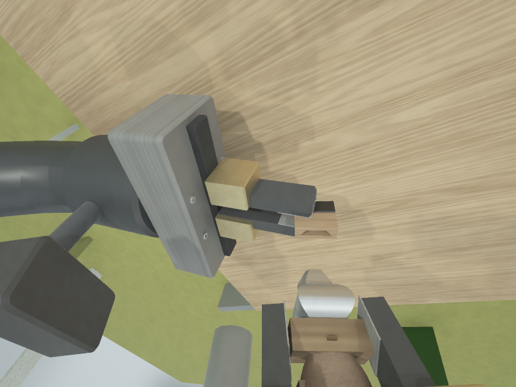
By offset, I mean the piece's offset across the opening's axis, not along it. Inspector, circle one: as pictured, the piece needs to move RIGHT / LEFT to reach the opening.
Right

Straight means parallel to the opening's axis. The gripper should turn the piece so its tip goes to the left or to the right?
So the tip goes to the right.

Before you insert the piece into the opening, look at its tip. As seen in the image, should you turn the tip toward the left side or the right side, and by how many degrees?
The right side, 5 degrees

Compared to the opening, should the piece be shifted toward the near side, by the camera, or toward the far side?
Toward the far side, 5.1 mm.

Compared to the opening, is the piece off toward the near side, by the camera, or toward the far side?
Toward the near side, 5.1 mm.

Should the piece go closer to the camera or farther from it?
Farther

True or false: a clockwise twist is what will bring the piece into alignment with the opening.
False

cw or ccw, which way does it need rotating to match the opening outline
ccw

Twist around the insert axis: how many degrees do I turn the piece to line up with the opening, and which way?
7°, counterclockwise
